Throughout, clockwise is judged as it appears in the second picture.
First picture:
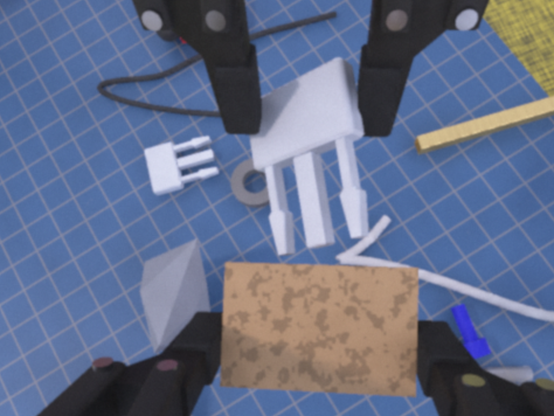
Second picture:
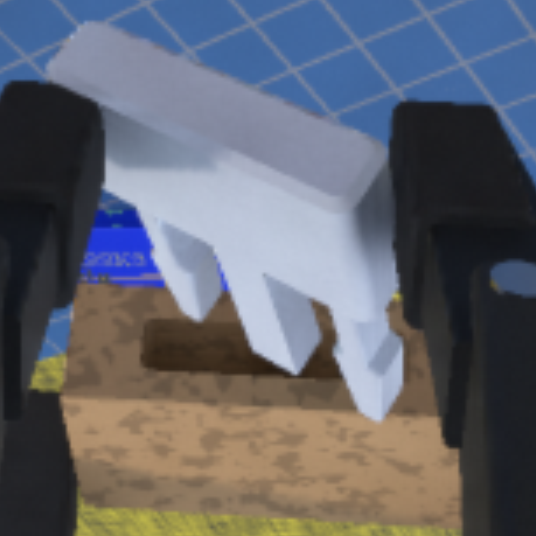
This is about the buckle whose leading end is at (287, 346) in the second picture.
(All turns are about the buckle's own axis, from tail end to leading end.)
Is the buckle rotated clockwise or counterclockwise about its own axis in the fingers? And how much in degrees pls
Clockwise, 31°
